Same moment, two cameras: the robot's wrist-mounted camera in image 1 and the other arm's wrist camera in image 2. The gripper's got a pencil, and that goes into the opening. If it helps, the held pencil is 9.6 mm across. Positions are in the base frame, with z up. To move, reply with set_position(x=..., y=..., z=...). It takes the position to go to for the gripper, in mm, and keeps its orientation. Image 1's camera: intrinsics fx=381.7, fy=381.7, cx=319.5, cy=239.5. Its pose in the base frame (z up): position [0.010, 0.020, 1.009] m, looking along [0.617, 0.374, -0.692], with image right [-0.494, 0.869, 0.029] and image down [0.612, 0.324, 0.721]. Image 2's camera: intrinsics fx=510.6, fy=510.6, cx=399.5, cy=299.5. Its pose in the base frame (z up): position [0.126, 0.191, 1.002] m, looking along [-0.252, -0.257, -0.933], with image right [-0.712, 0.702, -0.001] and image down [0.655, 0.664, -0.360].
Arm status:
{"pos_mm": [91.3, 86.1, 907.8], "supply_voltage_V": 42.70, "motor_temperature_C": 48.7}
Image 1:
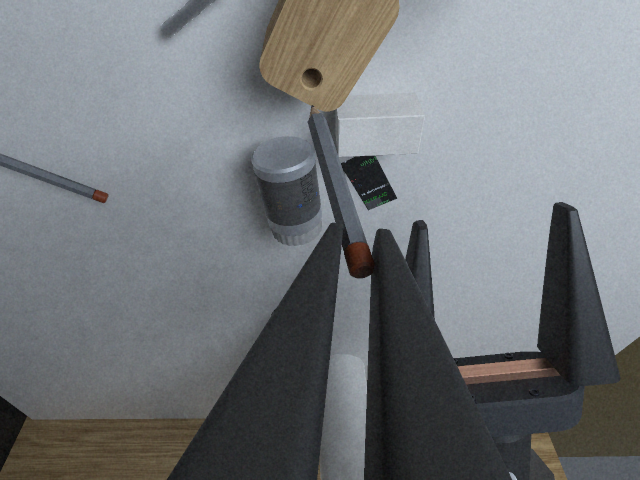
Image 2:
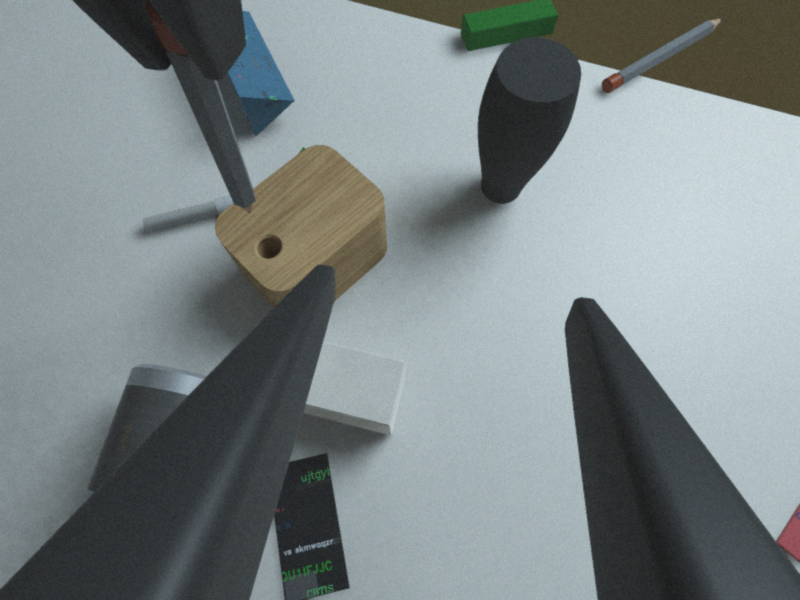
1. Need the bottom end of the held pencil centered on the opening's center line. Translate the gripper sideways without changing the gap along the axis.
set_position(x=91.2, y=86.0, z=907.8)
